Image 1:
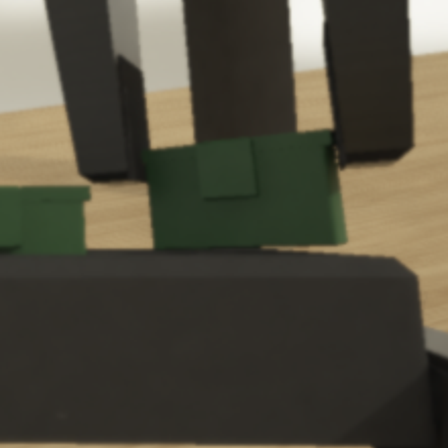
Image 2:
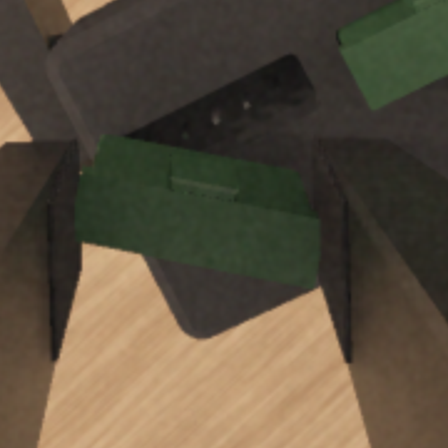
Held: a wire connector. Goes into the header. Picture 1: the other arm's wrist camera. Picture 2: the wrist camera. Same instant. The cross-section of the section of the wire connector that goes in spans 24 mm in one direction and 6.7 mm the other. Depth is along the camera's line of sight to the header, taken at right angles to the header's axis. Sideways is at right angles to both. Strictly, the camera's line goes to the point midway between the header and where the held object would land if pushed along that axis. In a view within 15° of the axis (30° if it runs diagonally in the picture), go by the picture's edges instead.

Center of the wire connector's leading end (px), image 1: x=245, y=247
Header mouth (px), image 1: x=219, y=252
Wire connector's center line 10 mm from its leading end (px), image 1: x=237, y=174
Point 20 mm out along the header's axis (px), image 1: x=209, y=103
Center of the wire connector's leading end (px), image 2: x=195, y=178
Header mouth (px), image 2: x=216, y=124
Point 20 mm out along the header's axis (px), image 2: x=215, y=190
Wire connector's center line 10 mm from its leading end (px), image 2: x=196, y=212
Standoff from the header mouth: 1 mm
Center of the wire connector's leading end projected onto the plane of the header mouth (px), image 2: x=195, y=176
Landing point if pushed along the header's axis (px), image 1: x=245, y=251
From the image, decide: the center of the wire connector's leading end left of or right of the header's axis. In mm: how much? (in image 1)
3 mm right
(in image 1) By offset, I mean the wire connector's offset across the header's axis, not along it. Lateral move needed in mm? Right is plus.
-3 mm
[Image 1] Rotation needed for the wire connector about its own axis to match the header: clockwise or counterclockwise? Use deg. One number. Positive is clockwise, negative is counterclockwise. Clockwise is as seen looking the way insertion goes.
-37.8
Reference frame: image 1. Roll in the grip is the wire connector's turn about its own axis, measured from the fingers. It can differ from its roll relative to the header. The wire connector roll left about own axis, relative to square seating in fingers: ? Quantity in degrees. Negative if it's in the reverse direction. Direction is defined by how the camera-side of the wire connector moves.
11.5
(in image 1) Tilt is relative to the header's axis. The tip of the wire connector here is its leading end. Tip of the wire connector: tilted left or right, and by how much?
Right by 2.3°
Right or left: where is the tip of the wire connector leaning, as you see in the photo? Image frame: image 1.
right
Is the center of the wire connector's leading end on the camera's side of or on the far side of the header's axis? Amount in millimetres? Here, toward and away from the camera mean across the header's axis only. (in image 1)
6 mm to the far side
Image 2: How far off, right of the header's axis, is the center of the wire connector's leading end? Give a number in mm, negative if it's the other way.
-2
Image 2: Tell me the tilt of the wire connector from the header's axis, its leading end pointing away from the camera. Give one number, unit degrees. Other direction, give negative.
1.1
